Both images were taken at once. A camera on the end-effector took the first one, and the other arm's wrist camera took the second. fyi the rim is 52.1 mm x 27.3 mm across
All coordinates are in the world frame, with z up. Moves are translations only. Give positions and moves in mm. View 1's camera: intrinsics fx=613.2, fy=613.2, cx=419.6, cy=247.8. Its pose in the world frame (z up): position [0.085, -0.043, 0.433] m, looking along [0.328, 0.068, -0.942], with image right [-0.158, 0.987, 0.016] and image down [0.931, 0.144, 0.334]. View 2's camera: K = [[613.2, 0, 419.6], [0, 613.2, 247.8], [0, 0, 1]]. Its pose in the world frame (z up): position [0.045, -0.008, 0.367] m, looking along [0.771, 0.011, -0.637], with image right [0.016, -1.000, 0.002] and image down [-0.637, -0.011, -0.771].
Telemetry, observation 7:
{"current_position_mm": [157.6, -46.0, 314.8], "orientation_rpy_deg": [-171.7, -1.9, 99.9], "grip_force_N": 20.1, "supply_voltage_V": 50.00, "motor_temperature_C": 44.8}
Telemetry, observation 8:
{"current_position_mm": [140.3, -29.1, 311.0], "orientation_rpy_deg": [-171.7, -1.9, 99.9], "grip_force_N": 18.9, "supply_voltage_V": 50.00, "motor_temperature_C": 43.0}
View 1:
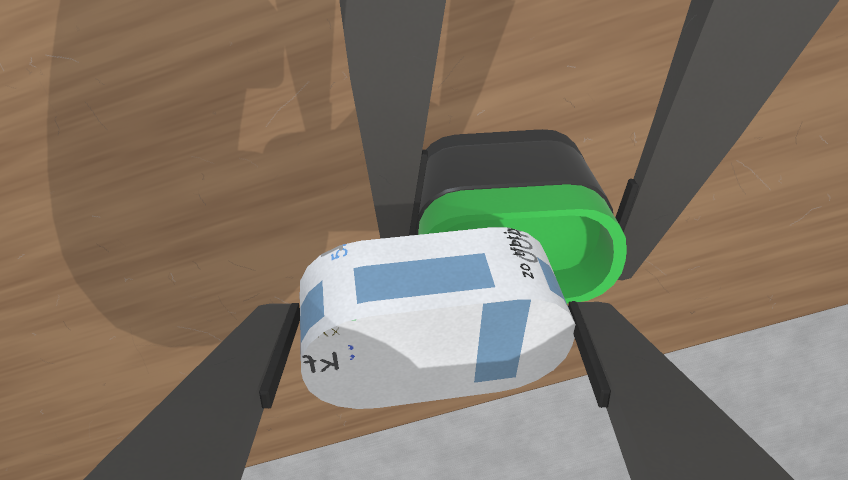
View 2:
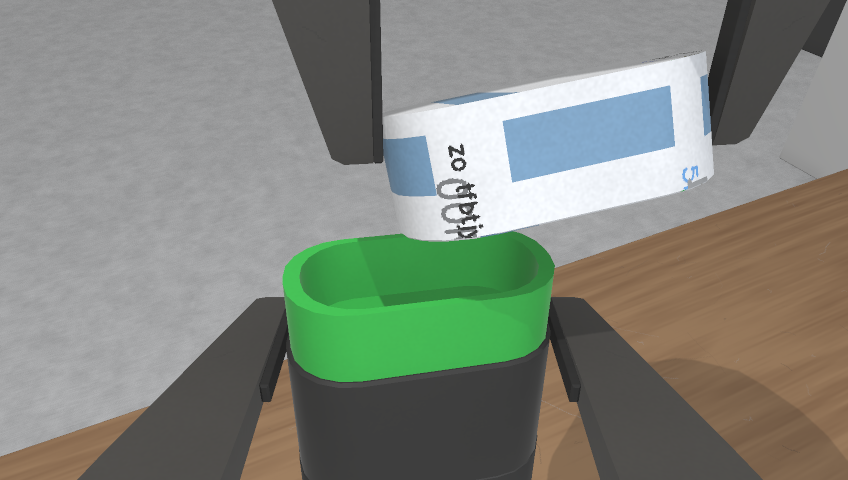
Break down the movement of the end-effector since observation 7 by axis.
[-17.3, 16.9, -3.8]
